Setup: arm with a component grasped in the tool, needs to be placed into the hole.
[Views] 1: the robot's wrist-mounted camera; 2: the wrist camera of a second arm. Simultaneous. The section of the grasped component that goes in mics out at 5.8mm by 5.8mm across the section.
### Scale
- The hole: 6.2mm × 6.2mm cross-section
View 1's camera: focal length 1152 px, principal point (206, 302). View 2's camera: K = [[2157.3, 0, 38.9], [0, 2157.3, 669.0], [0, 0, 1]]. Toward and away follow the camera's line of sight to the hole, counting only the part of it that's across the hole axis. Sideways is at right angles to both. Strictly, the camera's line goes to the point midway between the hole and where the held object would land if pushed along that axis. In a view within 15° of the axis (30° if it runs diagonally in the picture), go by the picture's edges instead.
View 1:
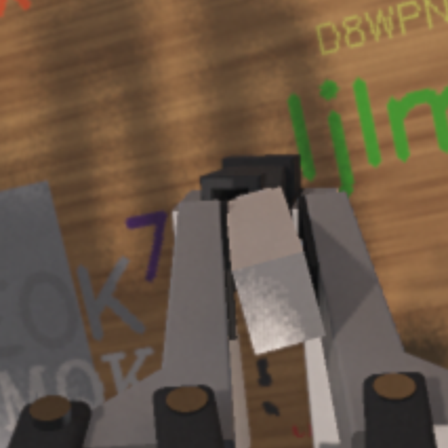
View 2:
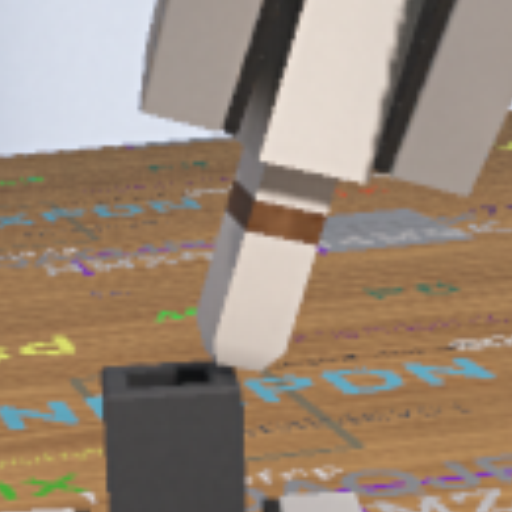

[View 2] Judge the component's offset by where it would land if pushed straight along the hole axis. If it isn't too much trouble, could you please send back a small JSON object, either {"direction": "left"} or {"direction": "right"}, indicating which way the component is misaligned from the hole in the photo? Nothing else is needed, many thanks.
{"direction": "right"}

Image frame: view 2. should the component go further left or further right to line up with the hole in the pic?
further left

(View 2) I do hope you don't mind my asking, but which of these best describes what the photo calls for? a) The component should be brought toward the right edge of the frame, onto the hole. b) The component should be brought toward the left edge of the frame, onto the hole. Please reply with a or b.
b

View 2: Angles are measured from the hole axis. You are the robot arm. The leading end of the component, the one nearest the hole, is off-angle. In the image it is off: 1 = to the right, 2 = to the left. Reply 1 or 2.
2

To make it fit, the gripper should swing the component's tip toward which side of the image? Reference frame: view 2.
Right

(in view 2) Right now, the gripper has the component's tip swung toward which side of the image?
Left

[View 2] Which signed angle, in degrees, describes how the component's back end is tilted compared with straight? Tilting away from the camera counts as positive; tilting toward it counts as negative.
-4°

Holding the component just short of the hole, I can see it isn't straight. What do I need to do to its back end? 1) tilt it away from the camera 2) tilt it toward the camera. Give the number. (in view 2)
1

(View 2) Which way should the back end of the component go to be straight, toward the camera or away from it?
Away from the camera, by 4°.
